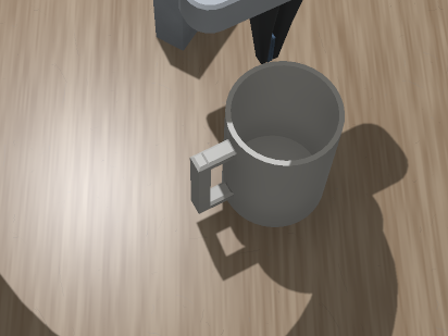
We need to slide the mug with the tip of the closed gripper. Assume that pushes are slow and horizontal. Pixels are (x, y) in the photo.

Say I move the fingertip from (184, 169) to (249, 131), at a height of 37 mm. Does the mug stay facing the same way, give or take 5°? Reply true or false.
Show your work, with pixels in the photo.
In the photo, it goes mostly right.
The center of mass is at (270, 156). Projected to the push's height, it's at (269, 161).
The push's line passes above the center of mass.
Pushing right, above the center of mass, turns it clockwise.
Answer: false
